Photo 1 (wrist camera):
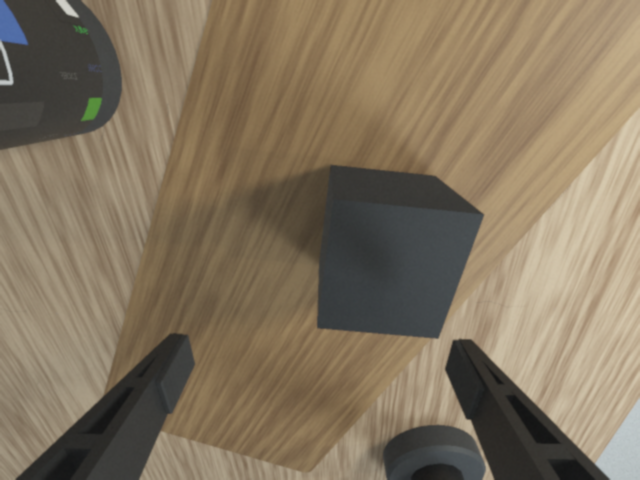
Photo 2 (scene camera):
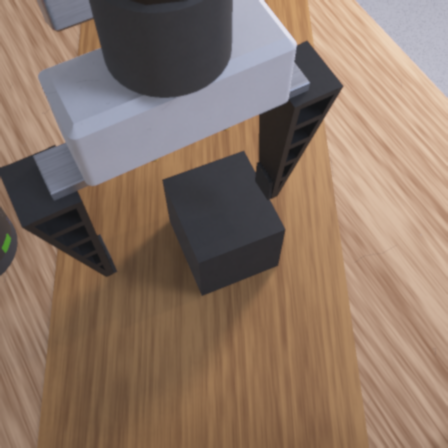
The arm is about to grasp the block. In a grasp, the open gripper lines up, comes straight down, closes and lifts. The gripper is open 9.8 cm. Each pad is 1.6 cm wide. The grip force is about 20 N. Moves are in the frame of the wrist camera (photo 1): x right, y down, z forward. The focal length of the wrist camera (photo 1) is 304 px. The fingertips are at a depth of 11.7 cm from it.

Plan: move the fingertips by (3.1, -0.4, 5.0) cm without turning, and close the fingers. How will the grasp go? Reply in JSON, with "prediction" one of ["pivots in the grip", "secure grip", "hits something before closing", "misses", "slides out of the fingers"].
{"prediction": "secure grip"}

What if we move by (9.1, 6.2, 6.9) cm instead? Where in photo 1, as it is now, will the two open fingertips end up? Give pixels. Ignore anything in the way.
(388, 409) and (549, 412)

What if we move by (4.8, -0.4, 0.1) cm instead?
(318, 337) and (571, 342)
